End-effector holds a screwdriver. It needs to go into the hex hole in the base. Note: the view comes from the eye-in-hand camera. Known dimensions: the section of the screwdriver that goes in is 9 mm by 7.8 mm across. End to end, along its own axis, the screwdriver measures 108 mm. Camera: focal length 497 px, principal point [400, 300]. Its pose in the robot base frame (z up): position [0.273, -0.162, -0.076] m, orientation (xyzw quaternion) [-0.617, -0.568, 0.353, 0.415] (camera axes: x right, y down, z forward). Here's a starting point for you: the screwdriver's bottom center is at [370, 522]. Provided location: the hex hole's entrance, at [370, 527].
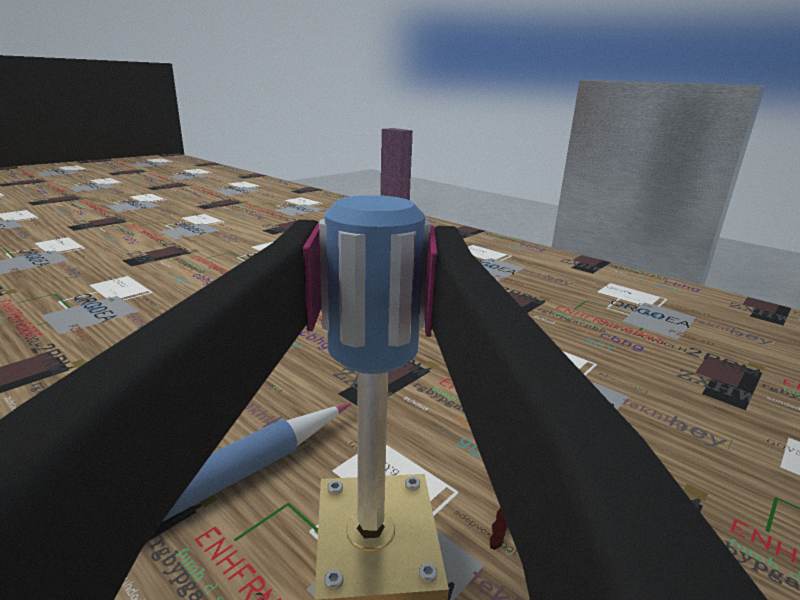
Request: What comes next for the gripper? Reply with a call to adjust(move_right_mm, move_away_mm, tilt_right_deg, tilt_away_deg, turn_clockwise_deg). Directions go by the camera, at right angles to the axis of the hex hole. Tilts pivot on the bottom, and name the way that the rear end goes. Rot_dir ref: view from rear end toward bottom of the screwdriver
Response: adjust(0.0, -0.9, 0, -2, -7)

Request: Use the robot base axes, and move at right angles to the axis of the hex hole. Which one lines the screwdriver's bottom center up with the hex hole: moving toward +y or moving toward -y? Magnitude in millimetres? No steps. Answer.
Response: 0.0 mm

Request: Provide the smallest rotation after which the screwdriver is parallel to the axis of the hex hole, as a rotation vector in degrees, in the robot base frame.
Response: [0, 2, 0]

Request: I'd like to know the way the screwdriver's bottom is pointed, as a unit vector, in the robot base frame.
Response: [0.03, 0.00, -1.00]

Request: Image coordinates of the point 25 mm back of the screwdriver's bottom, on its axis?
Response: [371, 463]

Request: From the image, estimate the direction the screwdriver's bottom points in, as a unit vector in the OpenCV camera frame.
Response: [-0.03, 0.92, 0.38]

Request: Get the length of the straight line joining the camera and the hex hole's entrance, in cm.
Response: 18.5 cm

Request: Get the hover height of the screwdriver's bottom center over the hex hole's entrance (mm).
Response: 1.5 mm

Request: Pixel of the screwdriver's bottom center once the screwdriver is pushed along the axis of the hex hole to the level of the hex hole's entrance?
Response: [370, 525]

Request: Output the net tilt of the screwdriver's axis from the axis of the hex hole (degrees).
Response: 2 deg
